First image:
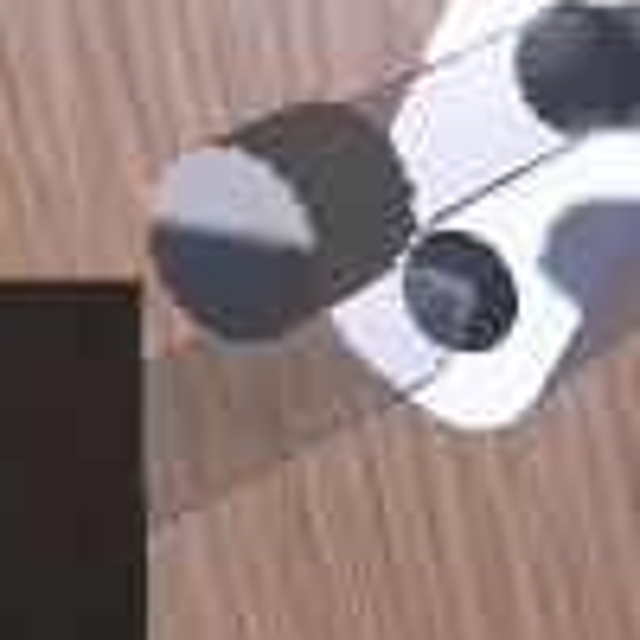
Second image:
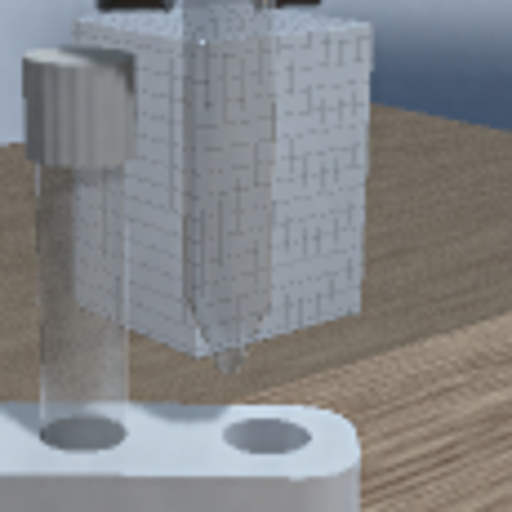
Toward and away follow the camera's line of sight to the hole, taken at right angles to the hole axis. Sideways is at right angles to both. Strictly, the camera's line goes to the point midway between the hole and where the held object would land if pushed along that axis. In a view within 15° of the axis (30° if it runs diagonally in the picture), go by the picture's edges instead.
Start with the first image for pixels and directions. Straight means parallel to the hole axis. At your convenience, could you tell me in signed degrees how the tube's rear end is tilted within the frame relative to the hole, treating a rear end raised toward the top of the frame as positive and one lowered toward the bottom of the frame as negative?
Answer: +3°
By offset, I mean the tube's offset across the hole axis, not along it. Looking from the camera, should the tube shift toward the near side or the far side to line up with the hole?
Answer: Far side
